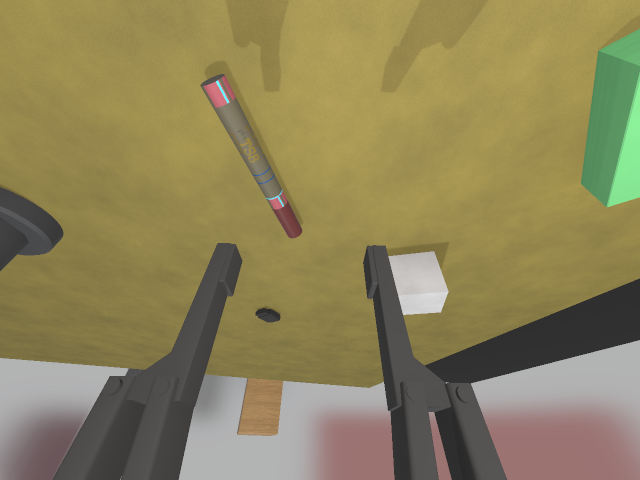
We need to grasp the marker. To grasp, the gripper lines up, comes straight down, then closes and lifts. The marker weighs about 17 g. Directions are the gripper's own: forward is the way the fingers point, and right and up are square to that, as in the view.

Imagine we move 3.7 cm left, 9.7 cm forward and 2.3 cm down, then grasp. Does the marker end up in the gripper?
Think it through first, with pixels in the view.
Open fingertips: (228, 173) and (302, 174)
Their height above the table: 0.5 cm
Way in: clear.
The fingers overlap it by 1.1 cm from their tips.
Width at the pads: 1.9 cm
Once gripped, the pads press on it head-on.
Weight: about 17 g
Center of mass: (264, 176), 0.0 cm horizontally from the middle of where it's gripped
The pads can hold that.
Answer: Yes.

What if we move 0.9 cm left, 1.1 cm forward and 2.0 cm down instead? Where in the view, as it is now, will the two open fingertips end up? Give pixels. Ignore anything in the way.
(236, 258) and (342, 259)

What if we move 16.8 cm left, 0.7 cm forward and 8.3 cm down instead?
(51, 307) and (129, 309)

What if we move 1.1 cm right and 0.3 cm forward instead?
(263, 248) and (387, 249)
